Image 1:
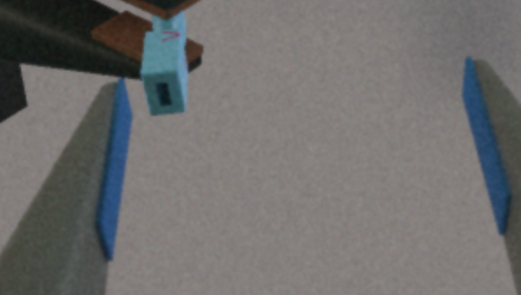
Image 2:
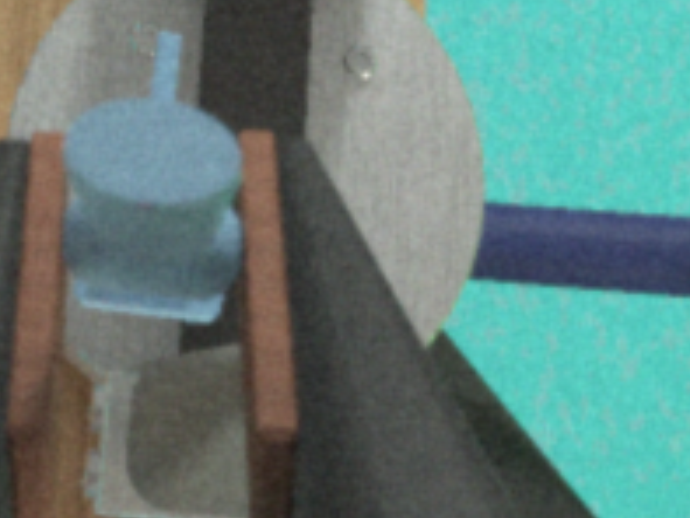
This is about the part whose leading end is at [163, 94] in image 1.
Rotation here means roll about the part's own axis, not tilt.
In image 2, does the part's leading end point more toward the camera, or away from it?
Away
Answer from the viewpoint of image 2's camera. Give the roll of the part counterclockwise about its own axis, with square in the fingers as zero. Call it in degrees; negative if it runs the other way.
-7
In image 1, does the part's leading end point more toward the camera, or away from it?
Toward
